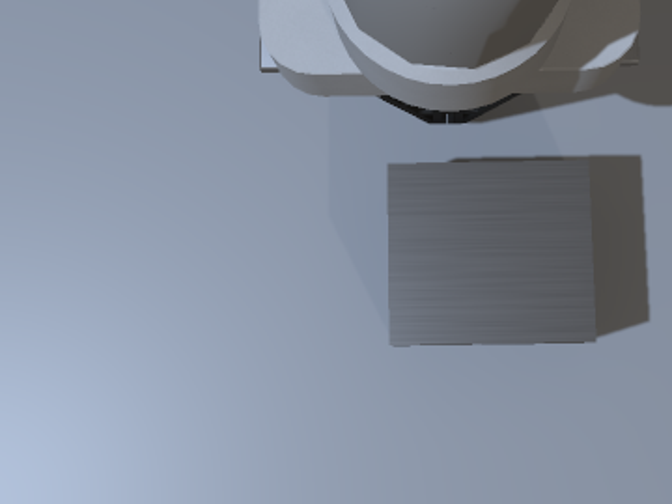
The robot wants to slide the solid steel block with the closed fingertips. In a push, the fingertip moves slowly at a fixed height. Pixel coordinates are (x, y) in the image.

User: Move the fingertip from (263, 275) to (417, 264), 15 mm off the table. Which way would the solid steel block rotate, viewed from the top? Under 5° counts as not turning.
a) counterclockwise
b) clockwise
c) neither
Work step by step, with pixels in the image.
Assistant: In the image, it goes mostly right.
The center of mass is at (487, 257).
The push's line passes through the center of mass.
Pushing right, through the center of mass, slides it with almost no turn.
Answer: c
